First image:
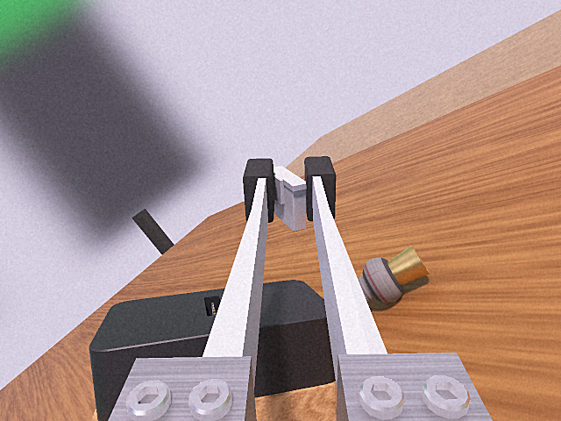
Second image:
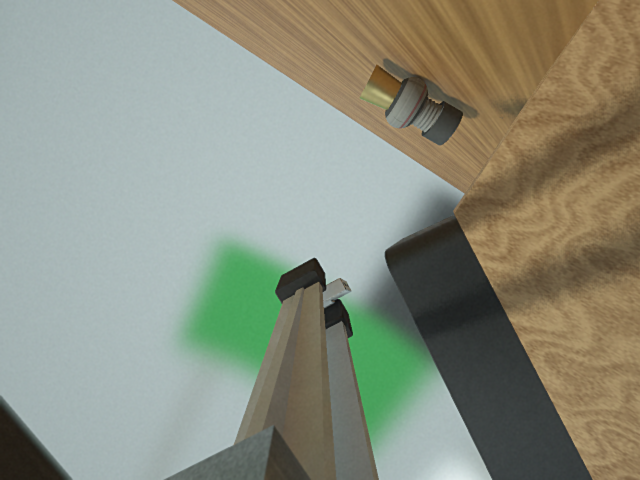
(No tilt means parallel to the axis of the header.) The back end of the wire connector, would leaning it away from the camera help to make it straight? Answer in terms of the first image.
Yes
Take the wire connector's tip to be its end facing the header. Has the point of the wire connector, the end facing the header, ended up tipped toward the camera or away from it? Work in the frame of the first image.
Away from it
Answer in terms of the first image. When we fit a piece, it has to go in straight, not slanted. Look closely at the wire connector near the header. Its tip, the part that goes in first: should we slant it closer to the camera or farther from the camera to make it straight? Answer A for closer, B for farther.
A
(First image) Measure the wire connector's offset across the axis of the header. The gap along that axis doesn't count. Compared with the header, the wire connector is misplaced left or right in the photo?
Right
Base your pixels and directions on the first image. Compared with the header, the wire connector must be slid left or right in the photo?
Left
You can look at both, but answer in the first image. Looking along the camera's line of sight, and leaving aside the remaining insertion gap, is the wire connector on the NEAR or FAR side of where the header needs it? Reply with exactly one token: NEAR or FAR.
FAR
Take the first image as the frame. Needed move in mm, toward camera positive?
11.0 mm
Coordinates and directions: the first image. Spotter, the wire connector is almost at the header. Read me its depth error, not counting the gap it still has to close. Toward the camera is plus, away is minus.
-11.0 mm
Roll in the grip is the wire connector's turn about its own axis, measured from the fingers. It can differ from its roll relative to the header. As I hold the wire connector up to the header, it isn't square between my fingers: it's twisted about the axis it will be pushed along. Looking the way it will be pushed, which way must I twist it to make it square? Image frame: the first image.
Clockwise
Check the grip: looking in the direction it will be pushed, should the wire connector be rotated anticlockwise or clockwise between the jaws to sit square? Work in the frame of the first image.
It should be rotated clockwise between the jaws.
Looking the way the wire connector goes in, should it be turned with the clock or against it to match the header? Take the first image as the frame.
With it
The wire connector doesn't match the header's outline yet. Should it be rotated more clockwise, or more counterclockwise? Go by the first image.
It should be rotated more clockwise.
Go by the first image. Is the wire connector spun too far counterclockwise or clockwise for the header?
Counterclockwise
